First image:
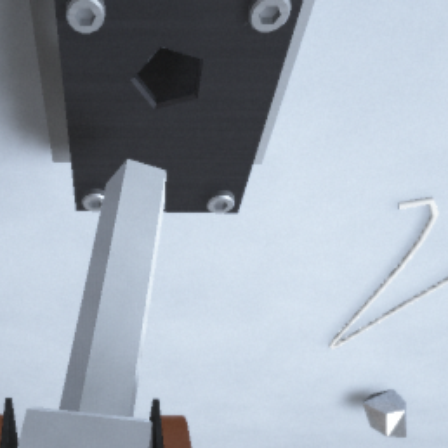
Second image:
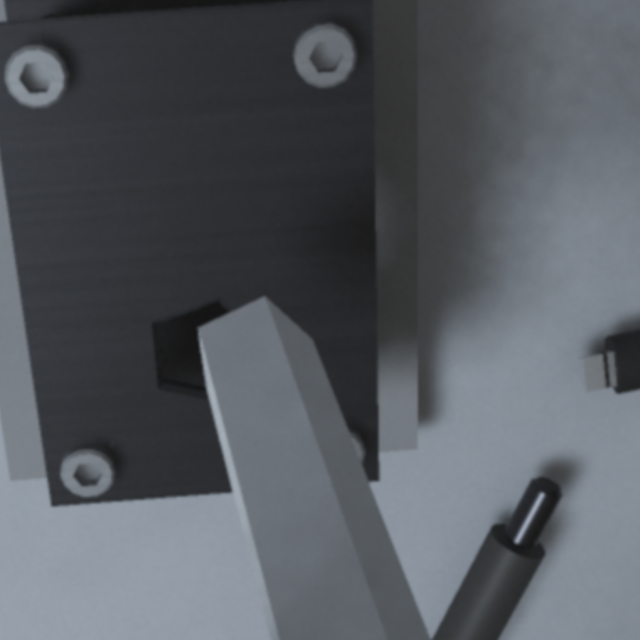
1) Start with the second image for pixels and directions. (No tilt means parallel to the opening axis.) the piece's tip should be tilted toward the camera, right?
no
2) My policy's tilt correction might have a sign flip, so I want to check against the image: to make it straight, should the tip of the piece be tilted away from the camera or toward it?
The tip should be tilted away from the camera.
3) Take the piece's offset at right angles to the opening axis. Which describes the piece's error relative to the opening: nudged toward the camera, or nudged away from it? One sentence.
It's nudged toward the camera.
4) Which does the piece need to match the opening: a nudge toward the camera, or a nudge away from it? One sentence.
It needs a nudge away from the camera.
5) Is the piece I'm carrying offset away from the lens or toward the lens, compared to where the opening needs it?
It's offset toward the lens.
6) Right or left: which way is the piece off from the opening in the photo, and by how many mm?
Right, 5.3 mm
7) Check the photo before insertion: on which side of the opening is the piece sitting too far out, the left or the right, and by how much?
The right, 5.3 mm
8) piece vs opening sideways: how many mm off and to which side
5.3 mm, right
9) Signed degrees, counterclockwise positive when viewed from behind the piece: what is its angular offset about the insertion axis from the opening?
+4
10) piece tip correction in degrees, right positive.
6
